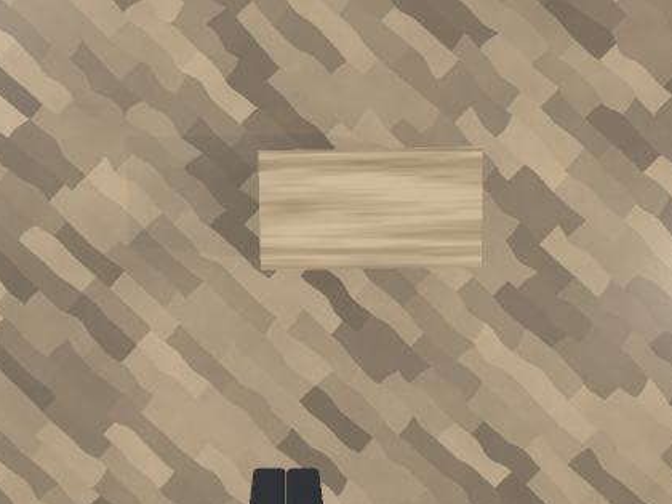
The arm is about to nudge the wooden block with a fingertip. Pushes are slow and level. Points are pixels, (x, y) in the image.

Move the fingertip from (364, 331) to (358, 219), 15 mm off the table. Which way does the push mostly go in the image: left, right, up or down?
up

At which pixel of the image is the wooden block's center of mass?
(361, 209)

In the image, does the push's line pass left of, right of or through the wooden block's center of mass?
Through it

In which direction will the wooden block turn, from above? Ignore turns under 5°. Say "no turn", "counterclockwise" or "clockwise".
no turn
